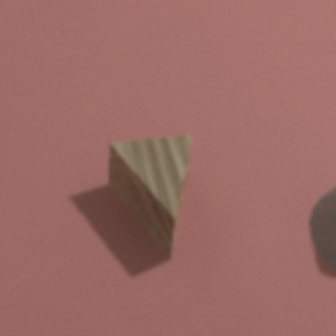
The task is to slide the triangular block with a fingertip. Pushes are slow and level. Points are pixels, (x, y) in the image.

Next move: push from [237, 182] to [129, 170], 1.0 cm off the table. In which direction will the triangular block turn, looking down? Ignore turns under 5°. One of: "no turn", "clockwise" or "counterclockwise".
counterclockwise
